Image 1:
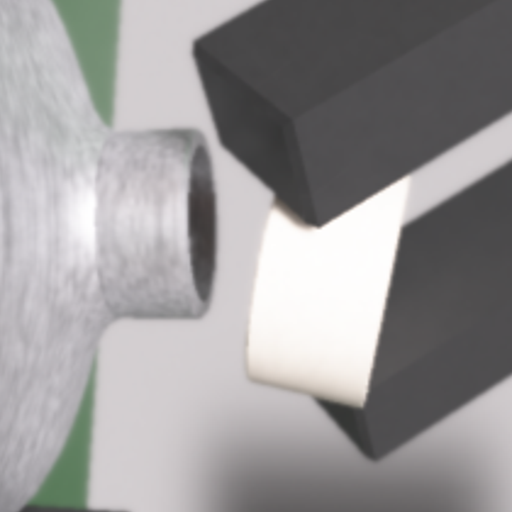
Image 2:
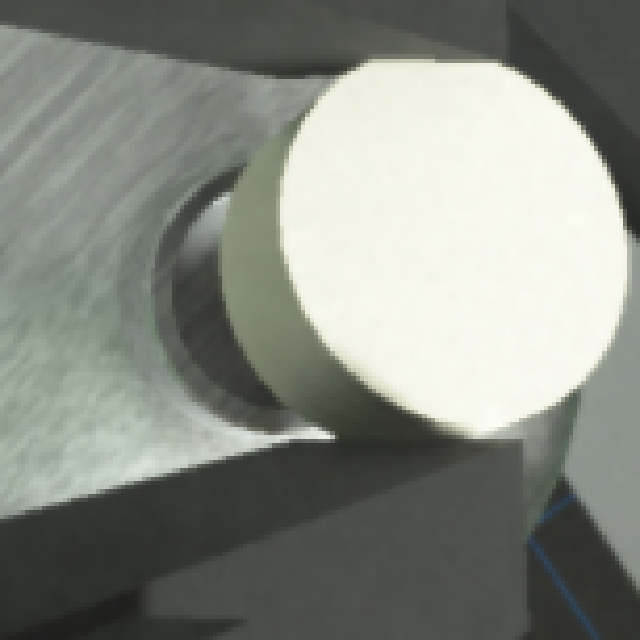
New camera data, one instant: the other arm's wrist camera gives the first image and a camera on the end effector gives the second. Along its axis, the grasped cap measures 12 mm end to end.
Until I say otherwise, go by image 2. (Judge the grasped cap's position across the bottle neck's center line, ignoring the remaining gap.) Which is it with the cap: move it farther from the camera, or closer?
Move it closer to the camera, 5.4 mm.
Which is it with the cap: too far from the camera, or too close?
Too far from the camera, 5.4 mm.
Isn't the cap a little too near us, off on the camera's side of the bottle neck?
No
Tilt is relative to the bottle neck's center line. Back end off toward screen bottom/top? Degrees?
Toward screen top, 4.9°
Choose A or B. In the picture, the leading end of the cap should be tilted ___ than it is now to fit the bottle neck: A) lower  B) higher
B
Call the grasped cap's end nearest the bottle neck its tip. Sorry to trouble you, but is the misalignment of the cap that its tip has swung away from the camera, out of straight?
No
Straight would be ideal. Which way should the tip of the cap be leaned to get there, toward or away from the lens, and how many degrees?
Away from the lens, 10.9°
